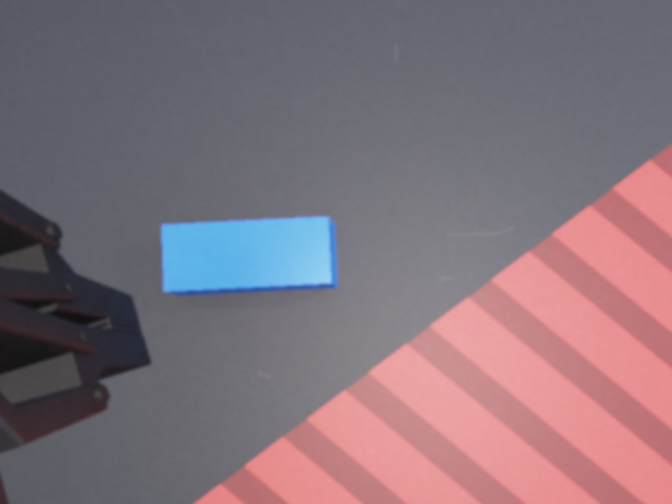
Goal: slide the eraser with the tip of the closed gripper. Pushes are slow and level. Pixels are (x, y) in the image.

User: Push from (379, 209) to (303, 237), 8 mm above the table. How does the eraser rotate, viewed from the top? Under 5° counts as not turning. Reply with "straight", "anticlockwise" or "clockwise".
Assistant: straight
